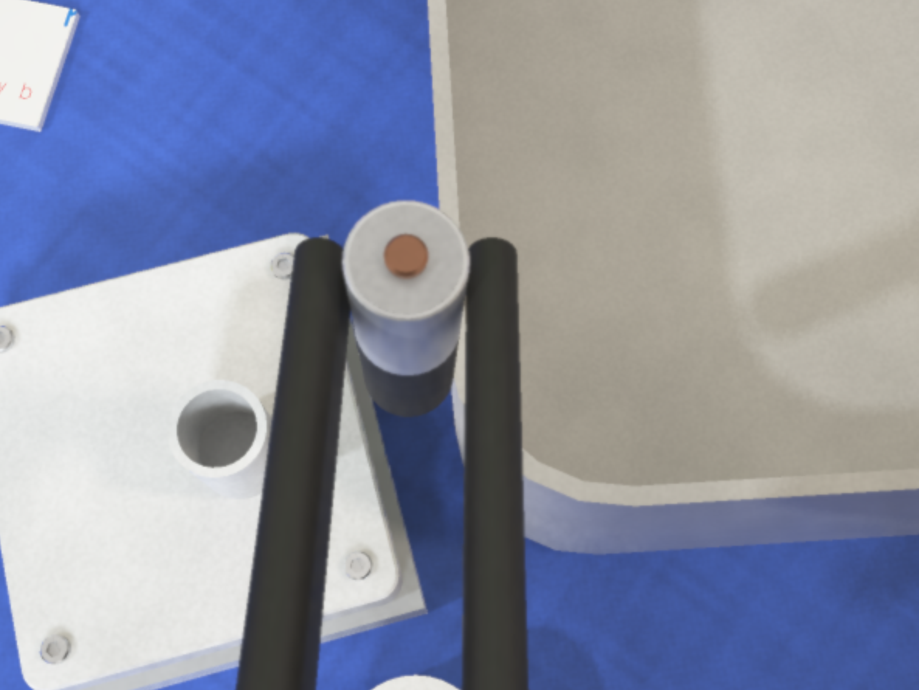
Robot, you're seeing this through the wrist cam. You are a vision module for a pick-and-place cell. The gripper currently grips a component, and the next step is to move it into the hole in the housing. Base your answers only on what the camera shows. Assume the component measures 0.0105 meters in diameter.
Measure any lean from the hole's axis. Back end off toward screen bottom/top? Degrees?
Toward screen bottom, 2°

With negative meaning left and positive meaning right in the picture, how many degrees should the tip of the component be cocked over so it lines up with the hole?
3°

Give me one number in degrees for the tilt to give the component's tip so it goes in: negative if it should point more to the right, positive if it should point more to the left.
-3°

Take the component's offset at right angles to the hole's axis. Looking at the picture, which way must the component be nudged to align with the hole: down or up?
Down

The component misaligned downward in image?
No

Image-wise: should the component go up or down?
Down

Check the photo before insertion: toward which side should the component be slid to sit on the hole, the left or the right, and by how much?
The left, 27.6 mm

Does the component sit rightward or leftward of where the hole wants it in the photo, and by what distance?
Rightward, 27.6 mm
